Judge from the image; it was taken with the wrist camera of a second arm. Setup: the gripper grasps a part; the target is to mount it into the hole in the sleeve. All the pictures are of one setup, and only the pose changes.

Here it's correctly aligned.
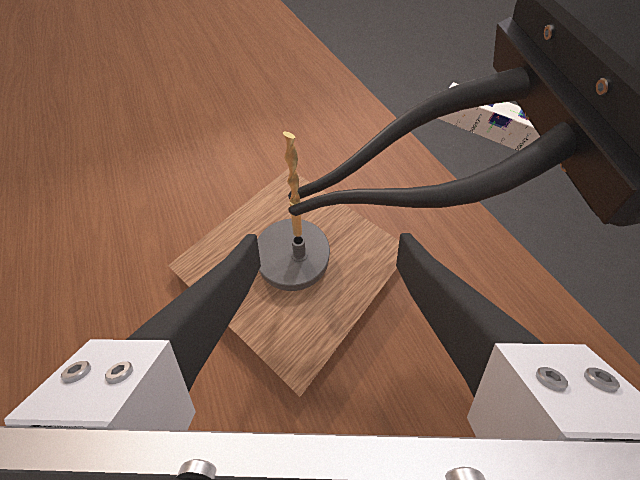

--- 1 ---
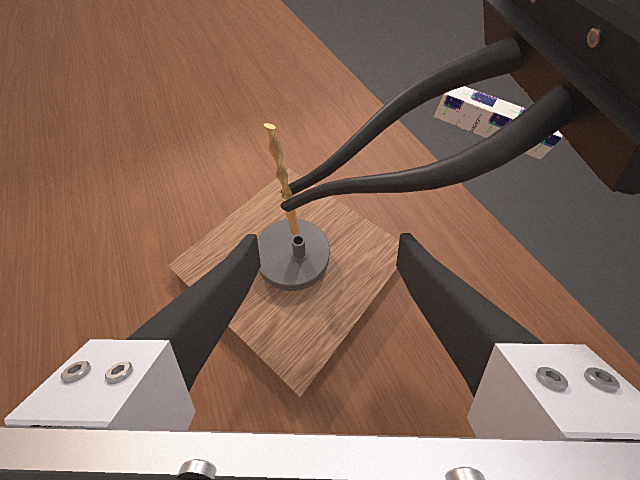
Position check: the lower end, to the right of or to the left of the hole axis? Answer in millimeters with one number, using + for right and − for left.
-1.4

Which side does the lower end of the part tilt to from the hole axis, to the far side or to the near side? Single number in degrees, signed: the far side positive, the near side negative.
-2.8
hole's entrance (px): (298, 240)
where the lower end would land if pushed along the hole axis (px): (296, 240)

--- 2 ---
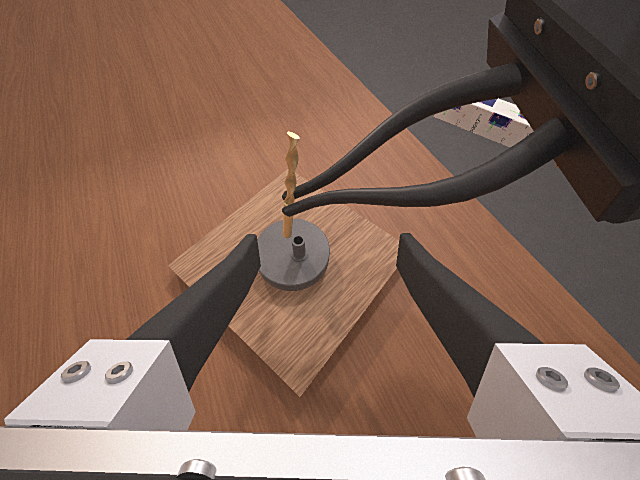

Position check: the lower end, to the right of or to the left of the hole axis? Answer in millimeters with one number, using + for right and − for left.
-7.2

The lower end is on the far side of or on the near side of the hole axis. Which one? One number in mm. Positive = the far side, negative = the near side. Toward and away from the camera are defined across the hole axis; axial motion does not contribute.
-0.1

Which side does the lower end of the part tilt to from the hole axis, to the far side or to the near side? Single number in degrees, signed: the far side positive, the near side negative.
-0.7
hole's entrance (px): (298, 240)
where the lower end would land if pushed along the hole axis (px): (288, 241)

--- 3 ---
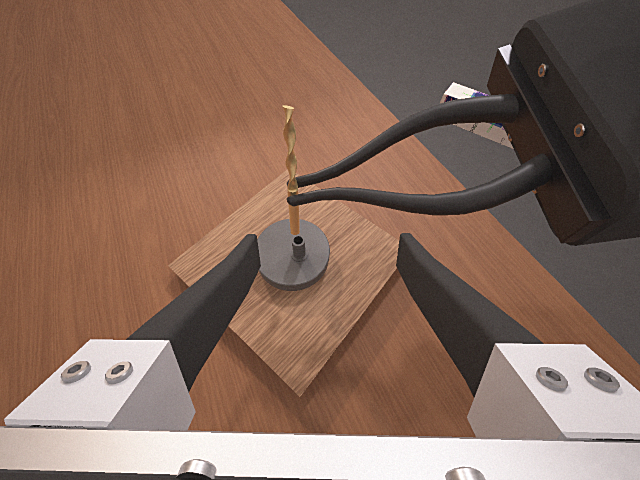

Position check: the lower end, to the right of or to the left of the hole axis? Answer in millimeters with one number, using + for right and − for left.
-1.6

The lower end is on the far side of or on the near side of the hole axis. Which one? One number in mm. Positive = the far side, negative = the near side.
-0.9

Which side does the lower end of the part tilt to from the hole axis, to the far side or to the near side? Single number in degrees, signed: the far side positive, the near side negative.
-14.3
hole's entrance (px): (298, 240)
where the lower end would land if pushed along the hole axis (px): (296, 241)

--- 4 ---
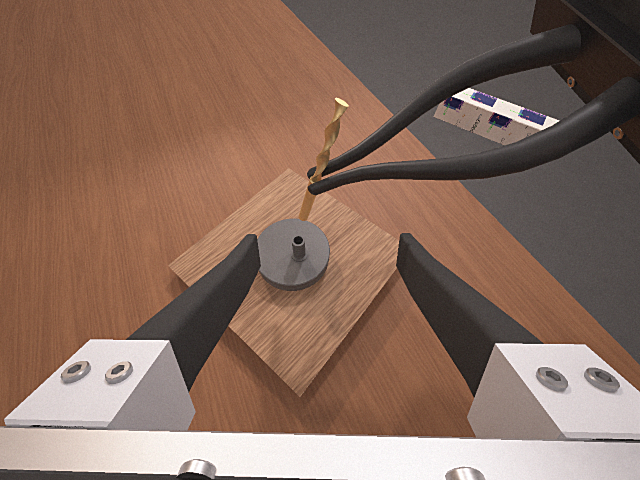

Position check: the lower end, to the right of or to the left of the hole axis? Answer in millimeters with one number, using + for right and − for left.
4.2

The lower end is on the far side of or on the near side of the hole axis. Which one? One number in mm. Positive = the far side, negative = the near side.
3.0
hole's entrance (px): (298, 240)
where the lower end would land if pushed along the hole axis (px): (303, 236)

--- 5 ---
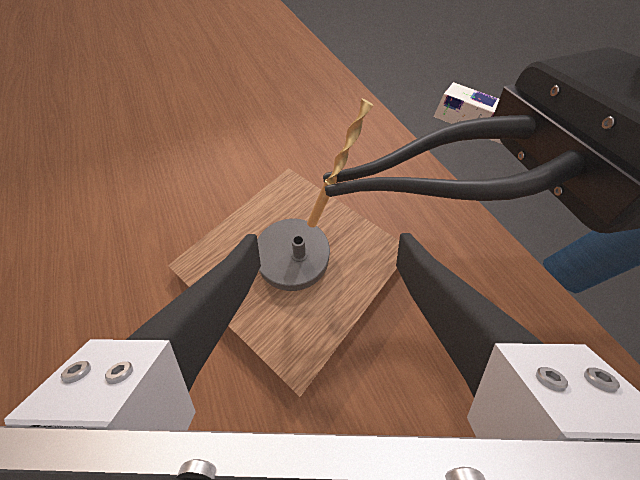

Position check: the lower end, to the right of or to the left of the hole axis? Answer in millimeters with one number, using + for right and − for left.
9.2

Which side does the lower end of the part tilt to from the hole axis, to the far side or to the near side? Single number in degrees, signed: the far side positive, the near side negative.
-10.8
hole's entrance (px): (298, 240)
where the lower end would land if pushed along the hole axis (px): (311, 240)
